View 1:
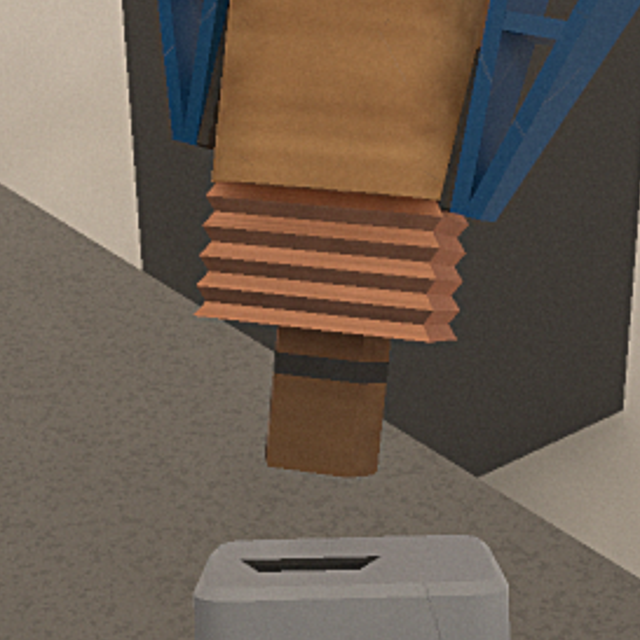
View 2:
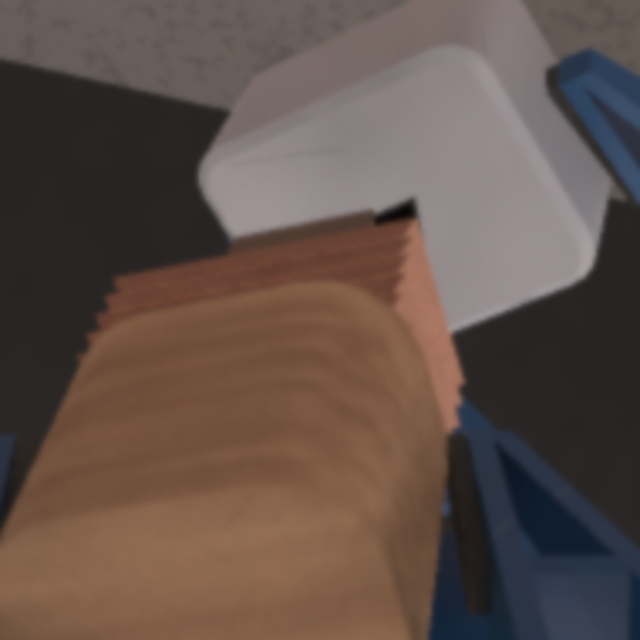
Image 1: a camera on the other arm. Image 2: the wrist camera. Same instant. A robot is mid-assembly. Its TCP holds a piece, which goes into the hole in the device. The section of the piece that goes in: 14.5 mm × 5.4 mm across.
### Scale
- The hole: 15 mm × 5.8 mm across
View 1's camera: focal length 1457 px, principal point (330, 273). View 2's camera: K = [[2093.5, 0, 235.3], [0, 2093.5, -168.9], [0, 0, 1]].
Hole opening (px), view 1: (310, 564)
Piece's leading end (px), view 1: (313, 470)
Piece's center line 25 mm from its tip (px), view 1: (334, 264)
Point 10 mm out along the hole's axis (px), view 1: (307, 478)
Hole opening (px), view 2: (363, 254)
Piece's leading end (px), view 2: (311, 246)
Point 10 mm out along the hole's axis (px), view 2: (342, 304)
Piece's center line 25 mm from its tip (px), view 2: (275, 372)
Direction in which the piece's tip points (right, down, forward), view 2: [0.16, -0.25, 0.95]
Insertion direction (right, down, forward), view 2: [0.26, -0.32, 0.91]
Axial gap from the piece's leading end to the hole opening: 10 mm
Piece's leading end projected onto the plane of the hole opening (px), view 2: (334, 197)
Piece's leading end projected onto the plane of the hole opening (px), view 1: (316, 552)
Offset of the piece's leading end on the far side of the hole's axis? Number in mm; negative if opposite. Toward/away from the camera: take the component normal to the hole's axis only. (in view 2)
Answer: -5
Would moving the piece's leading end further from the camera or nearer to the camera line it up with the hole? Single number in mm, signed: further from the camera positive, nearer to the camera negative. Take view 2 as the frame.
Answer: 5
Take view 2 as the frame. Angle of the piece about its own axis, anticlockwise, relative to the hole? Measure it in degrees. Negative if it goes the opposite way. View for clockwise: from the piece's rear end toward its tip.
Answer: -15.1
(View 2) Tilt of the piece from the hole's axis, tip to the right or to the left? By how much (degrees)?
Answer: 4.1 deg left
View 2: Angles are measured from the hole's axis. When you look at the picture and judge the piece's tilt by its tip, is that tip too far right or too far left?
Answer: The tip is too far left.
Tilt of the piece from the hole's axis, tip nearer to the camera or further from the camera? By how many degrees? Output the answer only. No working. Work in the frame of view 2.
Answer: 6.2 deg further
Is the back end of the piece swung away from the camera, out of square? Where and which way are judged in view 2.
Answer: No
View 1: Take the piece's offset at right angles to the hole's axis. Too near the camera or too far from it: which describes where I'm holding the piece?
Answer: Too far from it.
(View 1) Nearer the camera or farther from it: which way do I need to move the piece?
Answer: Nearer the camera.
